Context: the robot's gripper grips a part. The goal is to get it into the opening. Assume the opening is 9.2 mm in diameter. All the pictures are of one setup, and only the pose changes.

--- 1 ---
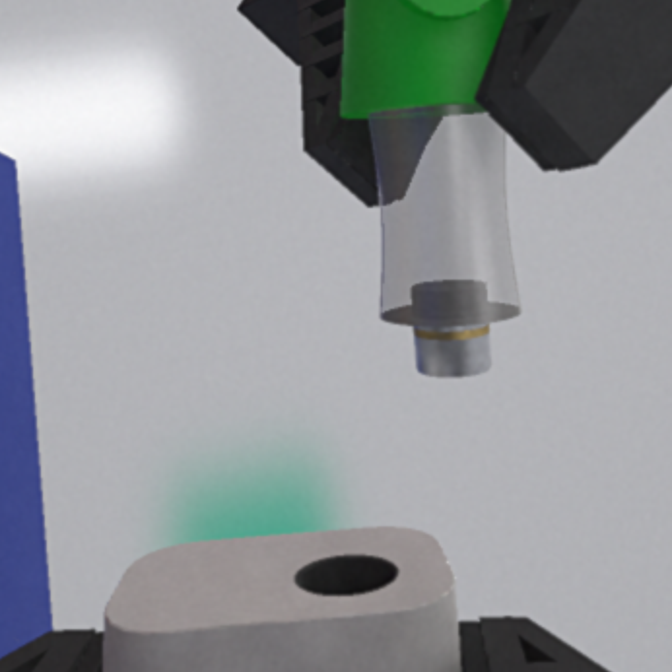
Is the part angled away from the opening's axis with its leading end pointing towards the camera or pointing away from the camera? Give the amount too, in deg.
5 deg away
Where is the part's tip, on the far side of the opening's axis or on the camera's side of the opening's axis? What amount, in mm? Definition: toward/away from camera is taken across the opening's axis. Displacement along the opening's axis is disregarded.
9.6 mm to the far side
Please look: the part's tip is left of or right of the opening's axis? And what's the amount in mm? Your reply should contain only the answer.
12.0 mm right

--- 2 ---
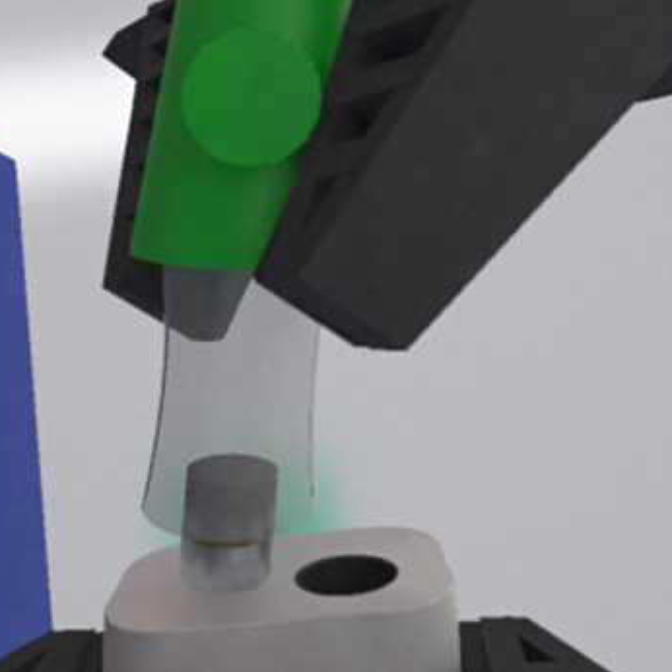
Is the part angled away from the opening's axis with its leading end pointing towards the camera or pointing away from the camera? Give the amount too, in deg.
6 deg away
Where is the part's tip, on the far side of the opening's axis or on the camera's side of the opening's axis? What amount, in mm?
1.6 mm to the camera's side
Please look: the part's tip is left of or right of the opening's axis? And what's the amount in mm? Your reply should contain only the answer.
11.1 mm left

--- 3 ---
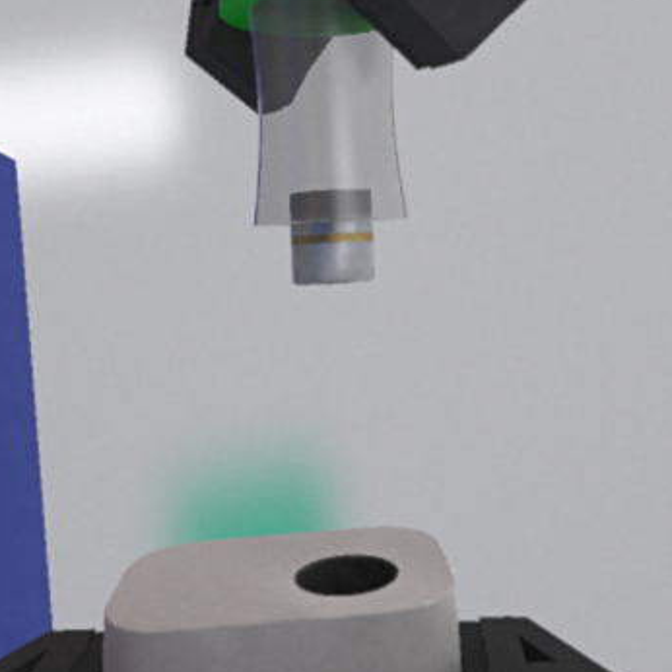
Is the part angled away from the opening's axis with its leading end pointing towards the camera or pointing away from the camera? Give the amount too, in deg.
0 deg
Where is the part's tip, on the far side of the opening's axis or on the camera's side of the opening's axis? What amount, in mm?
0.0 mm
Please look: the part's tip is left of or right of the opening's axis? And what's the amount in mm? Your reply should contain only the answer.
0.0 mm

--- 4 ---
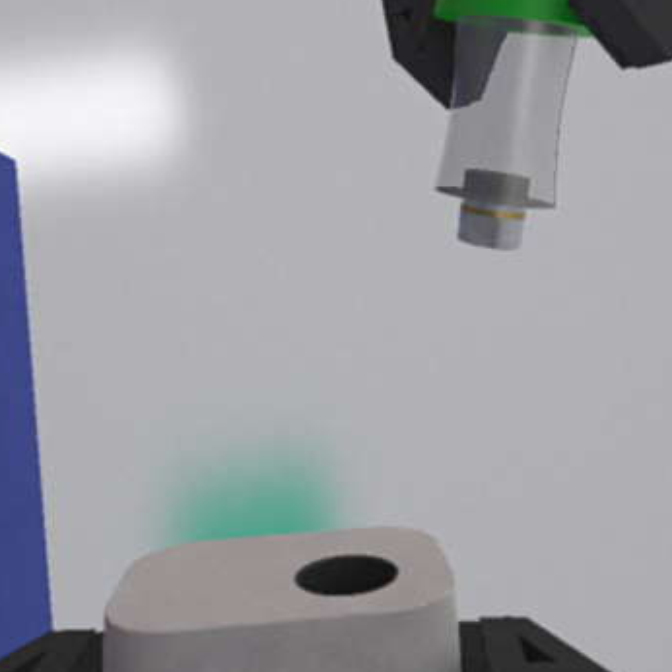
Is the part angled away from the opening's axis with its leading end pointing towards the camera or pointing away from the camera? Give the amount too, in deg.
10 deg away
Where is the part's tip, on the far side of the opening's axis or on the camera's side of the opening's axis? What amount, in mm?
23.7 mm to the far side
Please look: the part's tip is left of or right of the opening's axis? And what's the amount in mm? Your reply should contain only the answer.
17.6 mm right

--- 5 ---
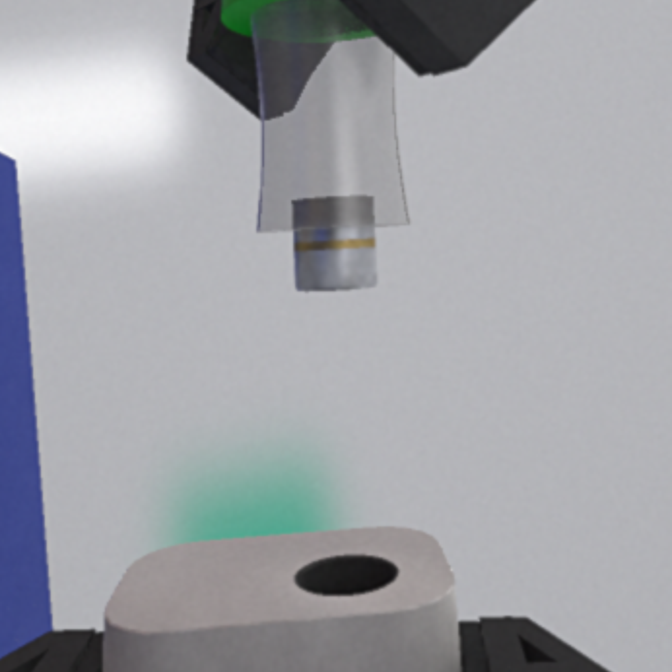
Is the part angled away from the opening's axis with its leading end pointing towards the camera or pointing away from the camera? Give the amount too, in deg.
0 deg
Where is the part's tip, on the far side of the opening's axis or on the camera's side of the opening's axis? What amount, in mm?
0.2 mm to the far side
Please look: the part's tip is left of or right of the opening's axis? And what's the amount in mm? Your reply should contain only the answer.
0.2 mm right

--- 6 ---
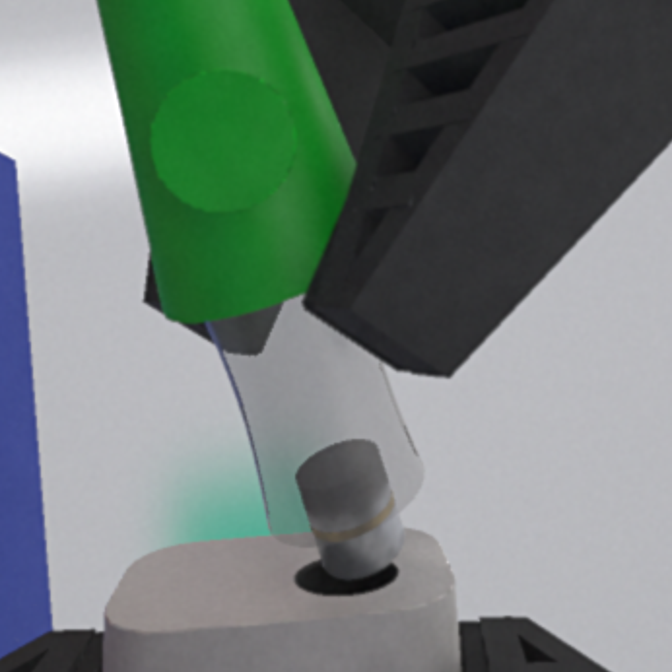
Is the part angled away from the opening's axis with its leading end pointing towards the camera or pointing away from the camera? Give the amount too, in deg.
13 deg away
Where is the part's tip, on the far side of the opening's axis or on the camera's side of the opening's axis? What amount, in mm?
1.5 mm to the far side
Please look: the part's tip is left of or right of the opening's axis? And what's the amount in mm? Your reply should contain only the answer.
1.8 mm right

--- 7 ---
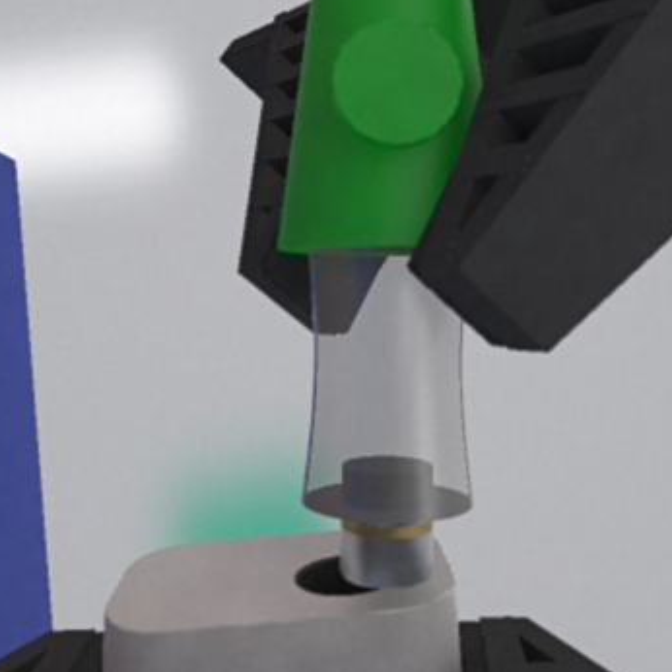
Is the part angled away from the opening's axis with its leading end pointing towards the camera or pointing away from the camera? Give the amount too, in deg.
3 deg towards
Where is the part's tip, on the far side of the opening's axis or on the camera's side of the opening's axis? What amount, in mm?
4.1 mm to the camera's side
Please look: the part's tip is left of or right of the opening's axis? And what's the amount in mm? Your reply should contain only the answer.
3.7 mm right
